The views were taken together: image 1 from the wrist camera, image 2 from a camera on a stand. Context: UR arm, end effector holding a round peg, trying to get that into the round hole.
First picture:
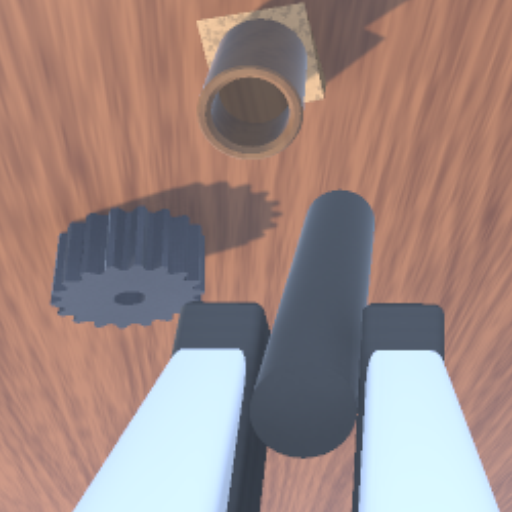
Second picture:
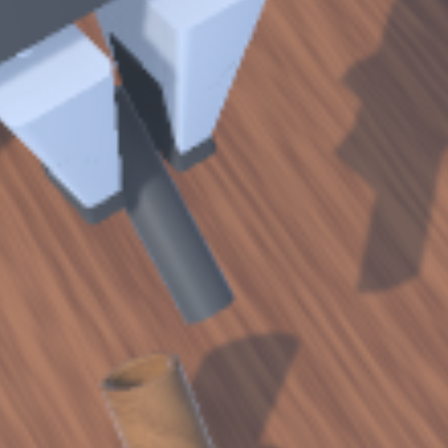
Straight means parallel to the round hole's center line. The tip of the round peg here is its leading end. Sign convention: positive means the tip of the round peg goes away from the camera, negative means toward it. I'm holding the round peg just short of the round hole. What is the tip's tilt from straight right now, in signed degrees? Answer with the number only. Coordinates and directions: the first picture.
8
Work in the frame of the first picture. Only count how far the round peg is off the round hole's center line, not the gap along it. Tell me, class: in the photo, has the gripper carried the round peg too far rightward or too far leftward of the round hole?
It has carried it too far rightward.
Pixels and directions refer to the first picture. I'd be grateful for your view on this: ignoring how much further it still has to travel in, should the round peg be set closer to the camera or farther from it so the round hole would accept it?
closer
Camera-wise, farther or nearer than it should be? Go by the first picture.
Farther
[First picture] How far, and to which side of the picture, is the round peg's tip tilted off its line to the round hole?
6° to the right
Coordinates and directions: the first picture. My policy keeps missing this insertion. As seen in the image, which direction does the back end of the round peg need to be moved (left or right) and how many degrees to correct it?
Right, 6 degrees
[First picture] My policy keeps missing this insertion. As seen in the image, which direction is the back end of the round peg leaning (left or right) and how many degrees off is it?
Left, 6 degrees
